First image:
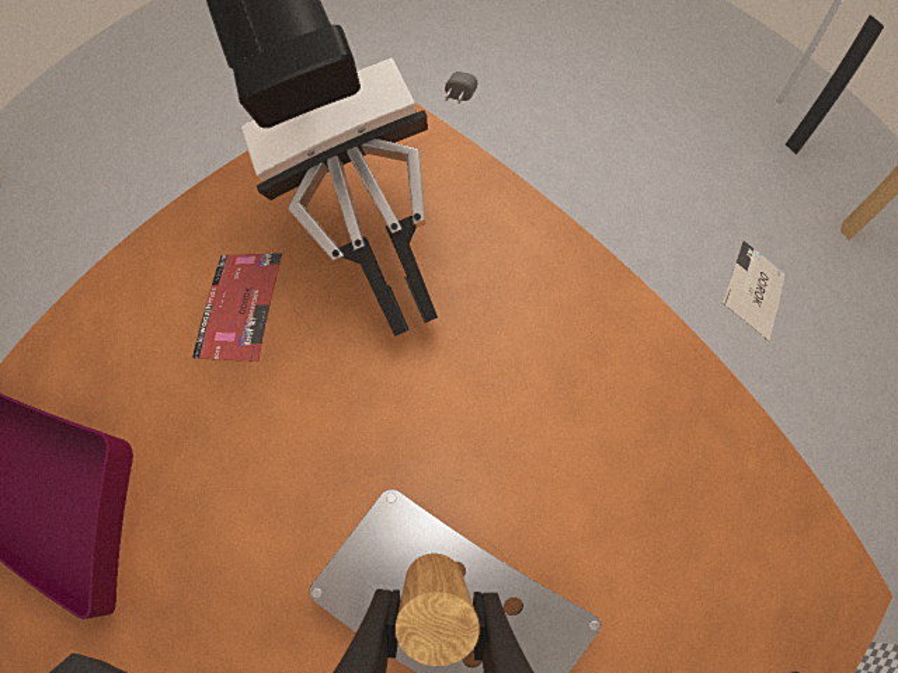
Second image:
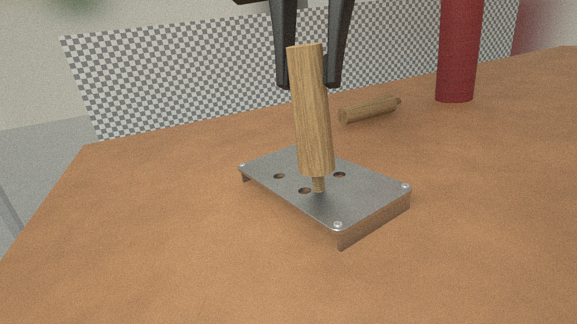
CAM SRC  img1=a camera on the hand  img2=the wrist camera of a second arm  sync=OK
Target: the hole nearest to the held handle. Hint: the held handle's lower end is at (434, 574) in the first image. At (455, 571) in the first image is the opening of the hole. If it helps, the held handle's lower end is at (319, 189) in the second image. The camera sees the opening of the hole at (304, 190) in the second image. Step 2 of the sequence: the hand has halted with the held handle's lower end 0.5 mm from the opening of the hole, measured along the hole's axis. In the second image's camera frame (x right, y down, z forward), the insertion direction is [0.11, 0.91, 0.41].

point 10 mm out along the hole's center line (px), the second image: (303, 179)
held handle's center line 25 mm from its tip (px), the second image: (316, 160)
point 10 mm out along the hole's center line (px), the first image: (456, 573)
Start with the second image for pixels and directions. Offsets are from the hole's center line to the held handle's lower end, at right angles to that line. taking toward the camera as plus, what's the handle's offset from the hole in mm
+1.7 mm
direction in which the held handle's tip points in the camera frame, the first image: [-0.04, 0.40, 0.92]
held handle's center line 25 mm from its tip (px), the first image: (434, 582)
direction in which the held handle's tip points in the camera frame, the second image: [0.13, 0.91, 0.40]
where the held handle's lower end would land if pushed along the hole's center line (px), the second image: (319, 190)
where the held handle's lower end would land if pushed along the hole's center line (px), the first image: (434, 574)
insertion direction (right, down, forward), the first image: [-0.02, 0.40, 0.92]
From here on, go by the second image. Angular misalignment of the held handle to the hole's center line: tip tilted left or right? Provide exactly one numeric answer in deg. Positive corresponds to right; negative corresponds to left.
1
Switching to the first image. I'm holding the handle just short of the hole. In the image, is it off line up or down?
down
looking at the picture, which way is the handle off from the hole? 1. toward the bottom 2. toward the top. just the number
1
